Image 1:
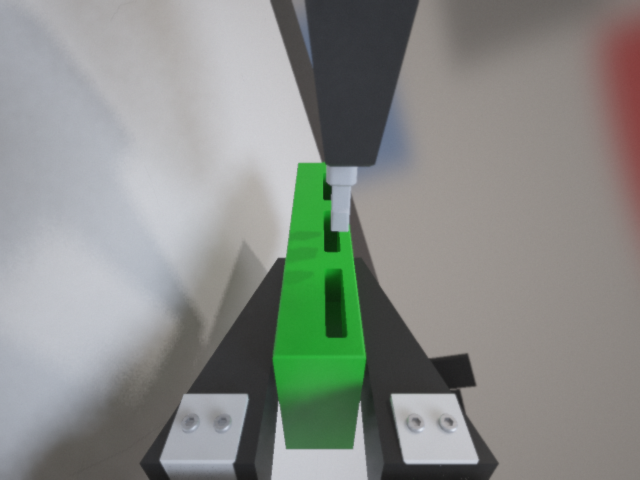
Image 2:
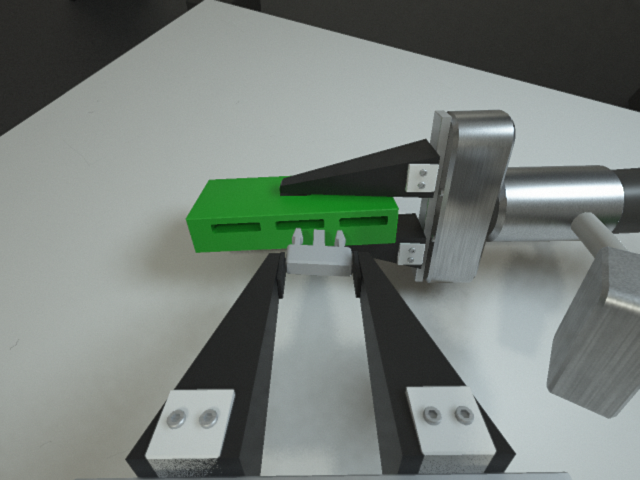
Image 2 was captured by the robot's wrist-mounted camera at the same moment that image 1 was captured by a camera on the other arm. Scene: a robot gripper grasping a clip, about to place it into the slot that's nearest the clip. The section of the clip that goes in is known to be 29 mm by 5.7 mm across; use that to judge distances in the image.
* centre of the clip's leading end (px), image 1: (341, 211)
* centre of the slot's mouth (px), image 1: (331, 229)
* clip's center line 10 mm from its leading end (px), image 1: (342, 185)
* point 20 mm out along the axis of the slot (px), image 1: (332, 186)
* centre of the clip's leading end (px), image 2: (318, 233)
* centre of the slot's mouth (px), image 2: (299, 224)
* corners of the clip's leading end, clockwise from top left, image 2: (295, 228), (342, 230), (341, 239), (295, 236)
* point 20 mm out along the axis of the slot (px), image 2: (299, 243)
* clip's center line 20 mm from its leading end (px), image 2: (318, 254)
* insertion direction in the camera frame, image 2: [-0.04, -0.55, 0.83]
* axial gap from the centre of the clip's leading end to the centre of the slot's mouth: 16 mm
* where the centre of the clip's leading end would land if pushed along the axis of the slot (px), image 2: (317, 219)
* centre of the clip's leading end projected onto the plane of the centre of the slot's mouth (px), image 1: (339, 246)
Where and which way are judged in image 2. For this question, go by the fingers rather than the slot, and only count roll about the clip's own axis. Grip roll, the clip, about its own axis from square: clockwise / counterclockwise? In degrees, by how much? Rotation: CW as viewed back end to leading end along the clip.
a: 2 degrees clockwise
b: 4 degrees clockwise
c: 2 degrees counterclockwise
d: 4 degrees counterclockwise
b
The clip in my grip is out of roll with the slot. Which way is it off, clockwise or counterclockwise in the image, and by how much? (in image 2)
Clockwise, by 6°.
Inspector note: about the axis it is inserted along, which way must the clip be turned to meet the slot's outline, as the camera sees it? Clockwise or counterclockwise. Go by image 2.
counterclockwise
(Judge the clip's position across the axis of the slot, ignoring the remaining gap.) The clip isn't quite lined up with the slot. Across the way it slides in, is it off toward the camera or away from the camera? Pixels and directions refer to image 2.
toward
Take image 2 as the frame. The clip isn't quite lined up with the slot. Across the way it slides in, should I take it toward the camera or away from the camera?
away
